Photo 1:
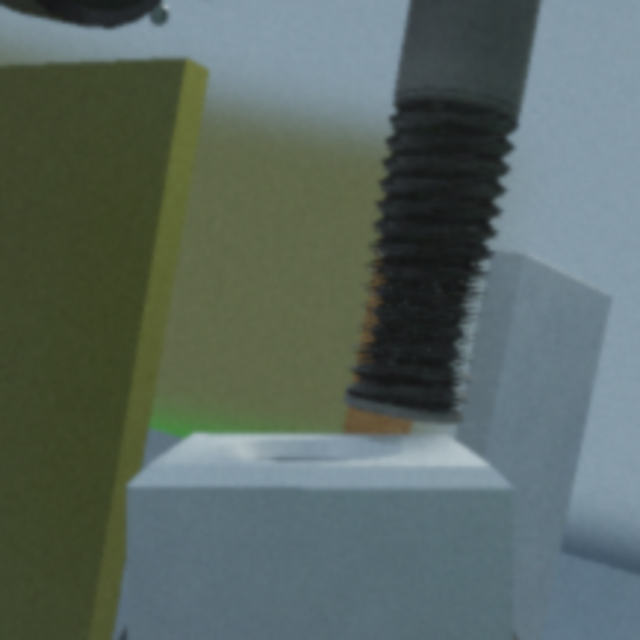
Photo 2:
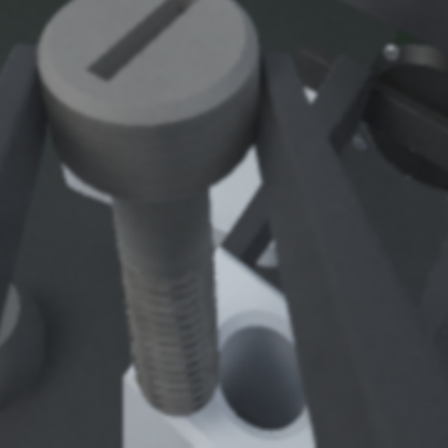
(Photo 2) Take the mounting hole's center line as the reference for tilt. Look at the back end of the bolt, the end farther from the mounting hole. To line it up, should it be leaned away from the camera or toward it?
Toward it
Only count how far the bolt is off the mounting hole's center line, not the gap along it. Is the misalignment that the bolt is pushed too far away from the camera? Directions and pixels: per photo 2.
No
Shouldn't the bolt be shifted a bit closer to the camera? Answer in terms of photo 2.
No
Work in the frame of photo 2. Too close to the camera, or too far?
Too close.
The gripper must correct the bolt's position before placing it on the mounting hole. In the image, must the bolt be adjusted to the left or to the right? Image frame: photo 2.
To the right
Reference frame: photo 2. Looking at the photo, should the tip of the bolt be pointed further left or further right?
It should be pointed further left.
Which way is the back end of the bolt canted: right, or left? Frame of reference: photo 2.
It's canted left.
